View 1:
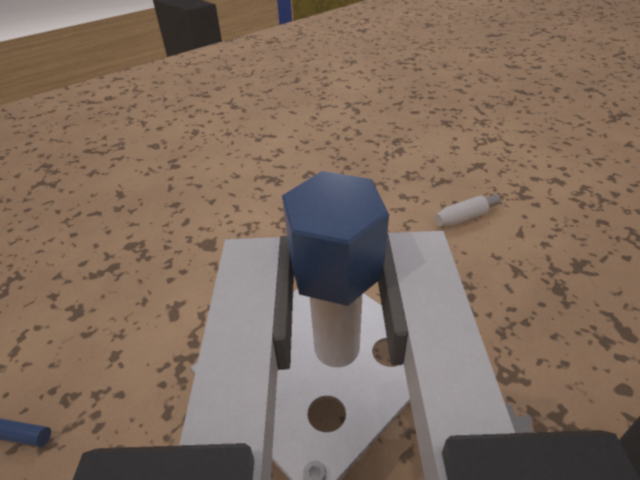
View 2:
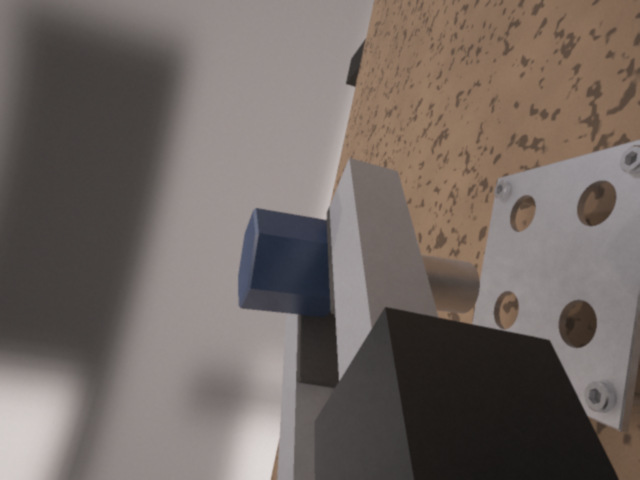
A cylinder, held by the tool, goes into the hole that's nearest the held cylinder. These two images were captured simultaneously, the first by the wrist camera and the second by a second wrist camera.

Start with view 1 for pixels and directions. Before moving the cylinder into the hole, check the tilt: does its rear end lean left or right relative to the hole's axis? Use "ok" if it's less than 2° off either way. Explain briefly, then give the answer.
Tip at [337, 346]
50 mm back along its center line: [333, 203]
If it were straight, that would be at [333, 186]
The difference has a component of 0.8 px left
At about 5.46 px/mm, that's 0.8 / 5.46 = 0.1 mm
Its rear end leans asin(0.1 / 50) = 0° that way
Answer: ok
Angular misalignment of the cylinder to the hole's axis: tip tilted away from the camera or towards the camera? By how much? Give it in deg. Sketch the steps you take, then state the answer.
Tip at [337, 346]
50 mm back along its center line: [333, 203]
If it were straight, that would be at [333, 186]
The difference has a component of 15.9 px towards the camera
At about 3.15 px/mm, that's 15.9 / 3.15 = 5.0 mm
Its rear end leans asin(5.0 / 50) = 6° that way, so its tip points away from the camera
Answer: away, 6°
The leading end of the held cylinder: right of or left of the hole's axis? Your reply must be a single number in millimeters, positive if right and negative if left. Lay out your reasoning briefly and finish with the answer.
Tip at [337, 346], hole at [326, 413]
Gap along the axis ≈ 34.1 mm
Pushed straight in, it lands at [338, 412]
Its miss has a component of 11.7 px right
Scale that way ≈ 3.23 px/mm
Offset = 11.7 / 3.23 = 3.6 mm
Answer: 3.6
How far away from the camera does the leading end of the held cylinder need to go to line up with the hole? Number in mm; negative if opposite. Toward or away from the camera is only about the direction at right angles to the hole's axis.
-0.1
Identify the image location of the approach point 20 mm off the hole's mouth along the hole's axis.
[324, 377]
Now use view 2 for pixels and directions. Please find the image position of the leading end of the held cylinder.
[463, 287]
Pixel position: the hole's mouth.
[576, 323]
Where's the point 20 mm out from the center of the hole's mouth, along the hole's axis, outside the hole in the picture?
[507, 309]
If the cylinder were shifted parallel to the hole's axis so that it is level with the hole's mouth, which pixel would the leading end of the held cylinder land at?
[586, 314]
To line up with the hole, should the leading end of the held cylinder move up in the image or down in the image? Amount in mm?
down, 2.8 mm
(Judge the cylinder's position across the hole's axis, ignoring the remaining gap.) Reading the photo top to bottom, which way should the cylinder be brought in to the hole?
Toward the bottom
